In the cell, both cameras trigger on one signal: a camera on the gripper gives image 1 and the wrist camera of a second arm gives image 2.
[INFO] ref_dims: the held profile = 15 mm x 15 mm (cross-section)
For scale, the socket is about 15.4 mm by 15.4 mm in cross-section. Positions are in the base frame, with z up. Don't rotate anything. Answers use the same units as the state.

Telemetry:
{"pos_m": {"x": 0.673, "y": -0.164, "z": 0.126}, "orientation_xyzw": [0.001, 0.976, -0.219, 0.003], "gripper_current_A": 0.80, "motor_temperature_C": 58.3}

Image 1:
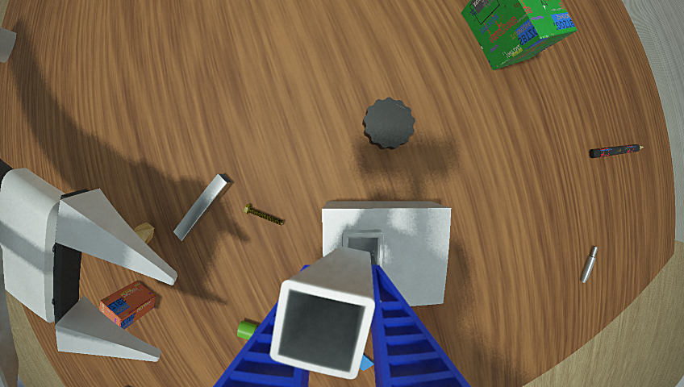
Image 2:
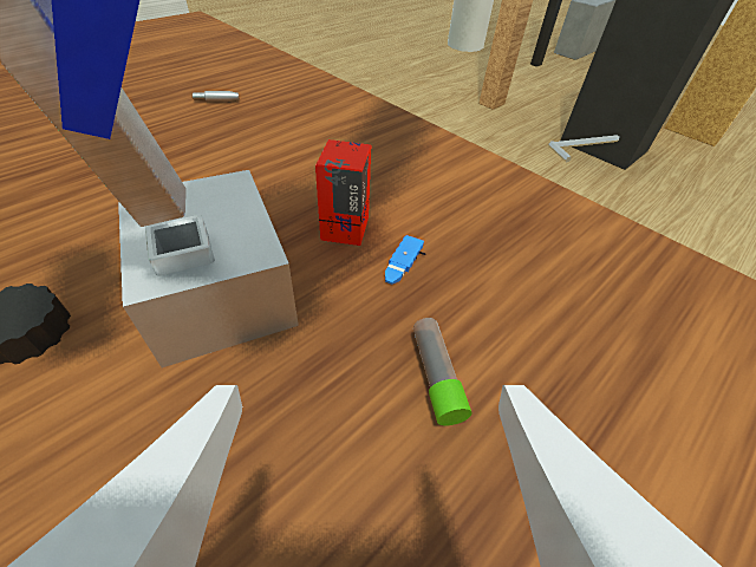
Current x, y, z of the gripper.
{"x": 0.673, "y": -0.164, "z": 0.126}
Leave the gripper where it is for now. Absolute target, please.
{"x": 0.673, "y": -0.164, "z": 0.126}
